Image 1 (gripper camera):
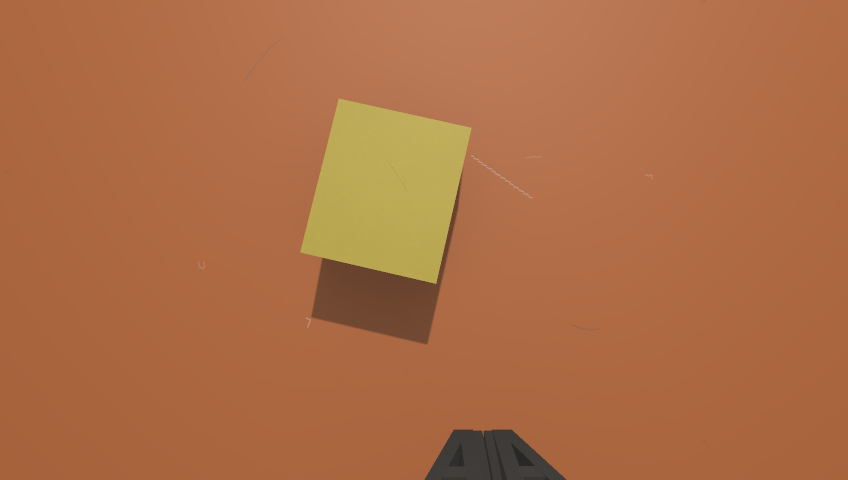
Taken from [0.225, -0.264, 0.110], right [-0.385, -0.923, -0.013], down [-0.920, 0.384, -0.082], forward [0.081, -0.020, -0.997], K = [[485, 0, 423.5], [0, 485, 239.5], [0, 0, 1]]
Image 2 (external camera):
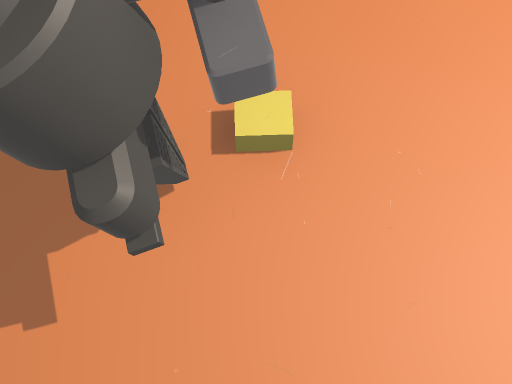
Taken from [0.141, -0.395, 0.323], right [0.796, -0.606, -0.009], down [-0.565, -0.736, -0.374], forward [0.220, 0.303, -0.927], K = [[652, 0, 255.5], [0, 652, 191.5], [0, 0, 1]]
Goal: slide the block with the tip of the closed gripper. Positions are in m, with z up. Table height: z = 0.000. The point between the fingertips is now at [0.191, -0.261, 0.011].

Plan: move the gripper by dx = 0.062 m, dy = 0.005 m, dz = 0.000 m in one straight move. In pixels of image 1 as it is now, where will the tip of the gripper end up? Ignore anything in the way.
[342, 166]

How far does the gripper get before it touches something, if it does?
About 0.033 m

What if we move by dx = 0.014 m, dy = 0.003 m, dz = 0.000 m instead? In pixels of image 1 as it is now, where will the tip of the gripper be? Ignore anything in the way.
[442, 385]

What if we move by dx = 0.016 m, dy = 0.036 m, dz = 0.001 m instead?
[281, 443]
